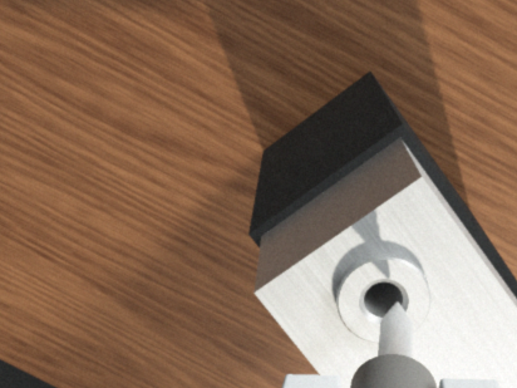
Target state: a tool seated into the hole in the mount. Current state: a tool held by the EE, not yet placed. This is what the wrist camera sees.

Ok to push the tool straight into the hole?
No. Swing the tool's back end 8 degrees right and 4 degrees towards the camera, pivoting on its tip. Move the tool 2 mm left. Then push it straight in.
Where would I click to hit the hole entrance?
[383, 301]
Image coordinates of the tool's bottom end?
[397, 303]
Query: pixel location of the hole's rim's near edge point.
[379, 284]
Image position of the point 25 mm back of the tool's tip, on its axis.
[393, 380]
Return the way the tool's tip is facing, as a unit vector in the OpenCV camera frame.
[0.21, -0.44, 0.87]
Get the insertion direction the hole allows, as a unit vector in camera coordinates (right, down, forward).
[0.10, -0.35, 0.93]
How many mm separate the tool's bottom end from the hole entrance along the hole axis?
4 mm
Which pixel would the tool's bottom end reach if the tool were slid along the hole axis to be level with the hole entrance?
[395, 296]
